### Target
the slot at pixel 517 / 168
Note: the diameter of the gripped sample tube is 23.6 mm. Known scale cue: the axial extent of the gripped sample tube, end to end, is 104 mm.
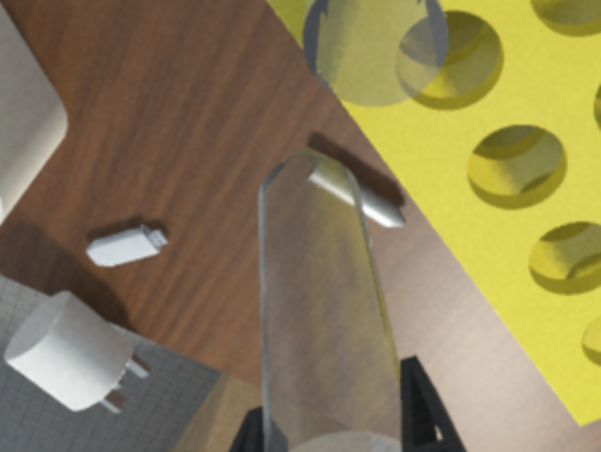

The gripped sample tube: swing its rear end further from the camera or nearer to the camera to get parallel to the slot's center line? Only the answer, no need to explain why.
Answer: Further
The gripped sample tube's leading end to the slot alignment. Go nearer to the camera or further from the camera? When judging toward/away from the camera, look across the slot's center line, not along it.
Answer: Further
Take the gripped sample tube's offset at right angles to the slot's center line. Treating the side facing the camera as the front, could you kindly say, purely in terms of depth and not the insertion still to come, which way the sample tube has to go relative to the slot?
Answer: Toward the back
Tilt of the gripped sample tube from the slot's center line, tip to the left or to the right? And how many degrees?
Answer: Left, 7°
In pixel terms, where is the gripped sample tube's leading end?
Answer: [304, 156]
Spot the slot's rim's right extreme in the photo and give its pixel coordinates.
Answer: [567, 162]
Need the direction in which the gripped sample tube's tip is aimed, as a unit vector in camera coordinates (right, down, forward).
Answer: [-0.11, -0.52, 0.85]
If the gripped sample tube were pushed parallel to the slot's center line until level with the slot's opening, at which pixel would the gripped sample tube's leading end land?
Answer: [304, 152]
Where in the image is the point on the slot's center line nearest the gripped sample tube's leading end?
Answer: [518, 172]
